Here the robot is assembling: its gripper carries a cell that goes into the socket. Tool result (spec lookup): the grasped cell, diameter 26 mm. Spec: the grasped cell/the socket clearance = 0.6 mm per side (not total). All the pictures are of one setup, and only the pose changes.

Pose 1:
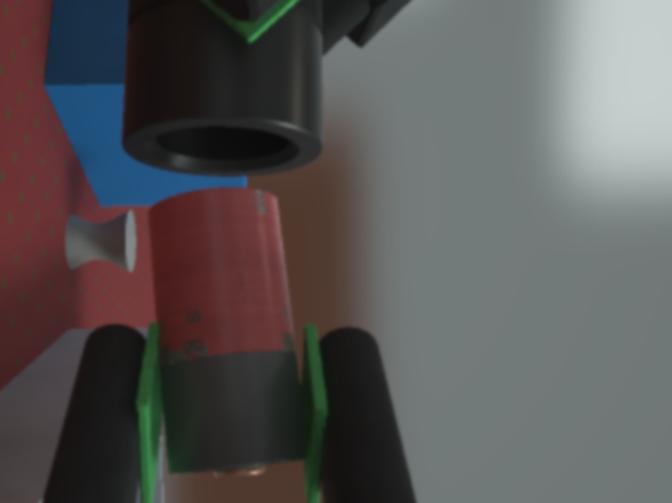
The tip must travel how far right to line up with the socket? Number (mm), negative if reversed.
+2

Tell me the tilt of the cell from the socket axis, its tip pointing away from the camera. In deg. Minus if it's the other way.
+3.7

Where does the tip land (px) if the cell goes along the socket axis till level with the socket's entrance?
(213, 153)

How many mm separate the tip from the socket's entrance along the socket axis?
11 mm

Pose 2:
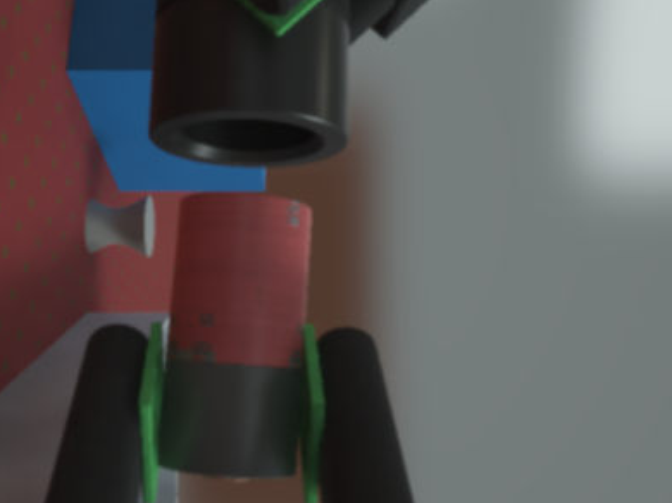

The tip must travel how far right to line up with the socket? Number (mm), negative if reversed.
0

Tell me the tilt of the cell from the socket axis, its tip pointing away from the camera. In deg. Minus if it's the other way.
-0.7

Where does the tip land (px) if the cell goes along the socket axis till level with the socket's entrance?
(247, 139)

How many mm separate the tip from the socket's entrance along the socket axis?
14 mm

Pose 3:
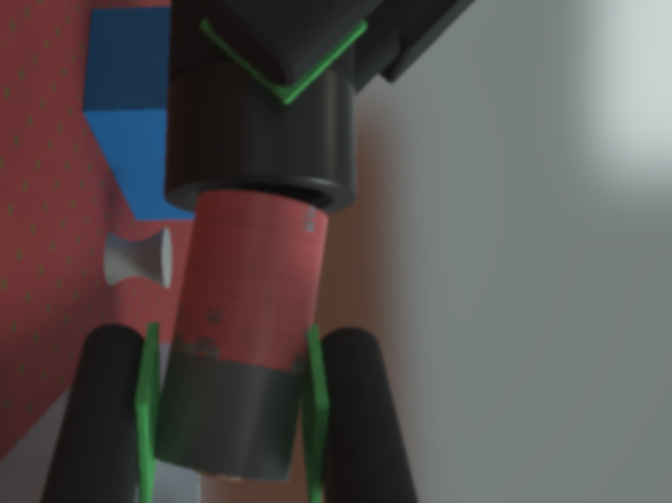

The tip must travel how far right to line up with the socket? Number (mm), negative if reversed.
-1

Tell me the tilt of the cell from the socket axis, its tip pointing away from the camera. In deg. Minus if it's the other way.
+0.2

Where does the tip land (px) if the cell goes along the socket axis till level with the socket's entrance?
(262, 188)

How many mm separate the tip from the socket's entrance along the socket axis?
4 mm

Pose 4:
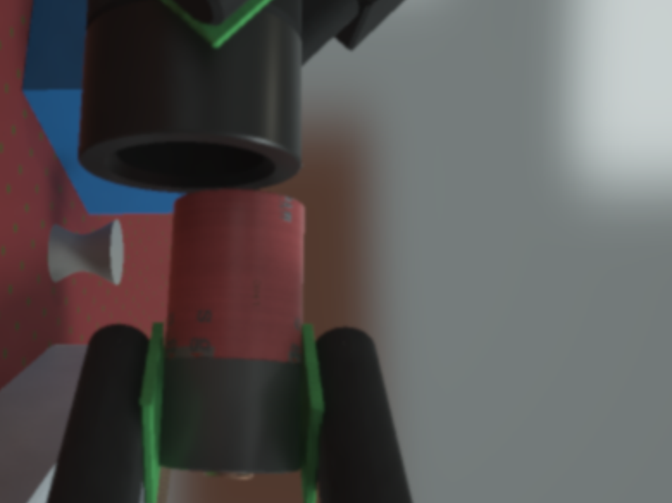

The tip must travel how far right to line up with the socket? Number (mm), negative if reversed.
-9

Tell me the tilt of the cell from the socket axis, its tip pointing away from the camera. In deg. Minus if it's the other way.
+1.1

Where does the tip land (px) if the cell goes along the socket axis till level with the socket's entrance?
(239, 189)

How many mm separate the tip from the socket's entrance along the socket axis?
3 mm

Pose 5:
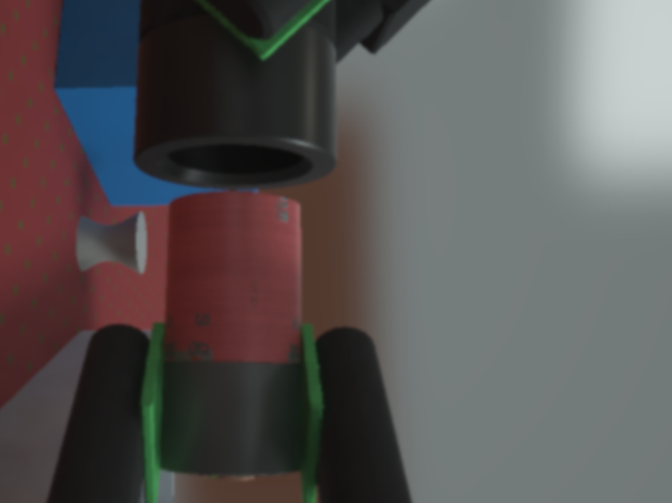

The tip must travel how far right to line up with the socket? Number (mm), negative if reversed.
0

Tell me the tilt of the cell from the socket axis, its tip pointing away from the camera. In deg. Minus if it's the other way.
0.0

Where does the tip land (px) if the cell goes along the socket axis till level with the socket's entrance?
(235, 166)

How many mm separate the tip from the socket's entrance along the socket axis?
8 mm
